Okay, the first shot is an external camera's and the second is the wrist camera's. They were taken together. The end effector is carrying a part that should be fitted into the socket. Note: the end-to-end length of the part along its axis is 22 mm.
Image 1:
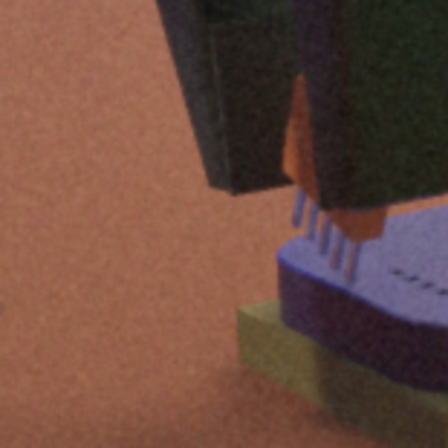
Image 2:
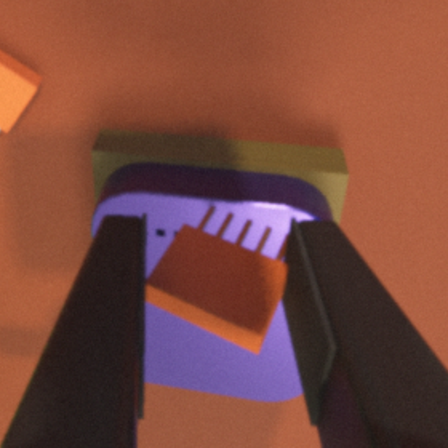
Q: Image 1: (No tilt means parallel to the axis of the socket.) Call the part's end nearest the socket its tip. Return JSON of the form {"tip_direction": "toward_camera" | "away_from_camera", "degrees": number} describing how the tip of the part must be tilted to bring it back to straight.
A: {"tip_direction": "toward_camera", "degrees": 16.2}
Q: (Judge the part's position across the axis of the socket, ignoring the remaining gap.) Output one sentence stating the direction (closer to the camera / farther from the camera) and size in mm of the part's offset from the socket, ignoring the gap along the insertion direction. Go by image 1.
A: The part is 7 mm farther from the camera.
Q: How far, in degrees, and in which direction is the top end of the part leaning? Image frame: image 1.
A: 10.6° to the right
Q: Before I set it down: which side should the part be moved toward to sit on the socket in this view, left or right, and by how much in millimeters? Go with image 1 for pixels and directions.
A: Right, 14 millimeters
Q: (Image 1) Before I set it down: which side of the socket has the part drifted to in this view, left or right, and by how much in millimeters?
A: Left, 14 millimeters
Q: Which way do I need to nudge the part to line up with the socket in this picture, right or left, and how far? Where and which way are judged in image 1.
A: Right, 14 mm
